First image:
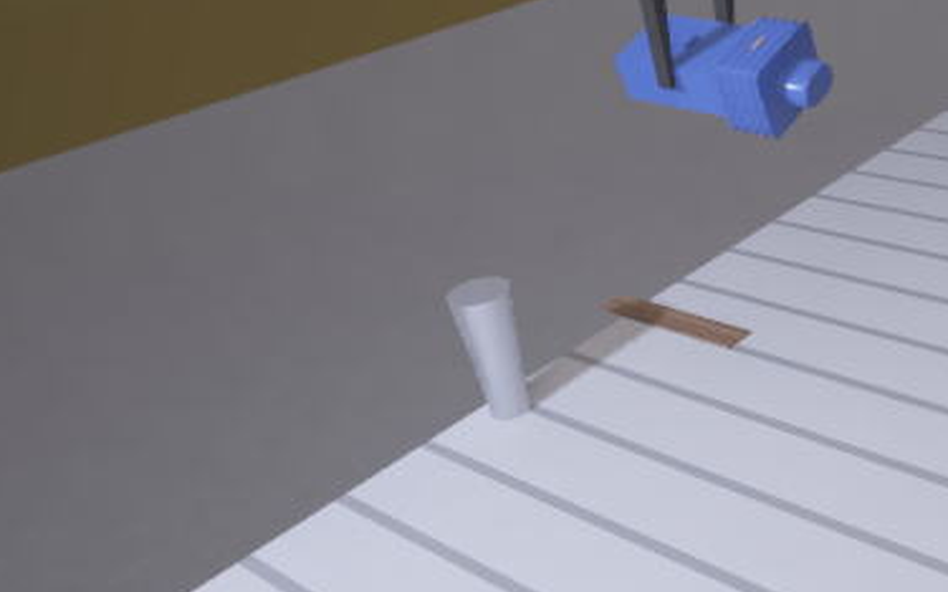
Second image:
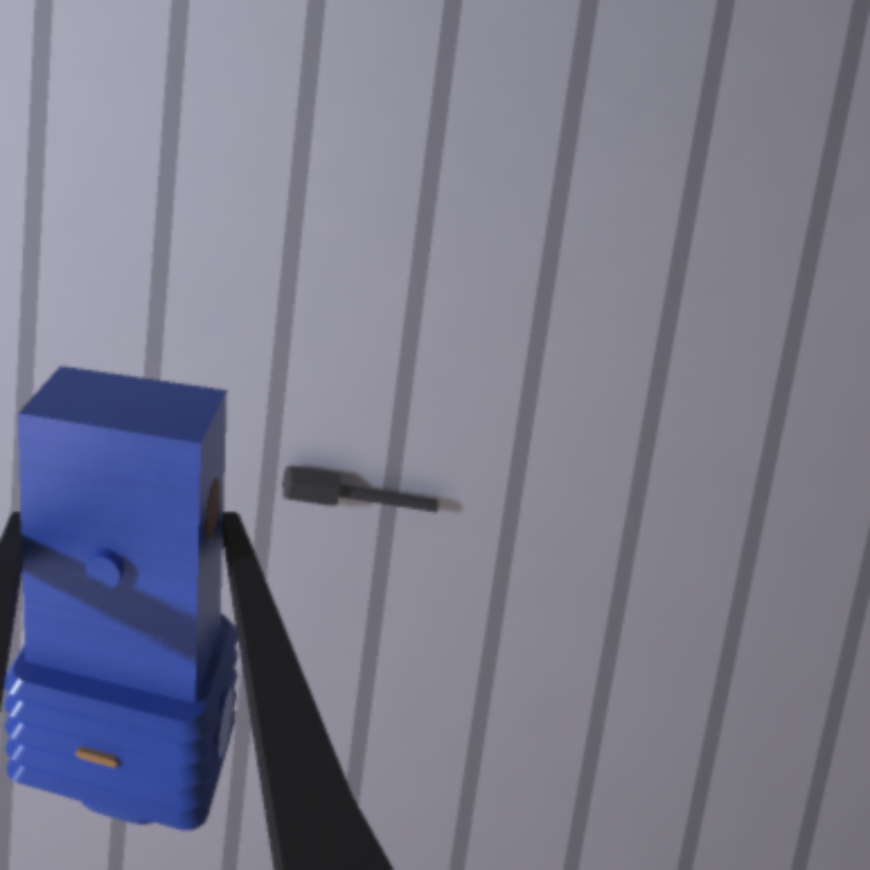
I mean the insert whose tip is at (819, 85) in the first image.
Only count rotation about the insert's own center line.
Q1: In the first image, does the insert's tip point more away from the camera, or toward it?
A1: Toward

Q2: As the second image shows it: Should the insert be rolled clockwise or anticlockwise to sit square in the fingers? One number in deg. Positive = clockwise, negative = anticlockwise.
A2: -18

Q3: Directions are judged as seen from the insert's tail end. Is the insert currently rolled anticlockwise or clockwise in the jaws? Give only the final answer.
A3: Clockwise

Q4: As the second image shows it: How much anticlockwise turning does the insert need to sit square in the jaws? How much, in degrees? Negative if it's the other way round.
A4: 18

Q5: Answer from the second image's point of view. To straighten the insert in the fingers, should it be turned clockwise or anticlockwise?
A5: Anticlockwise
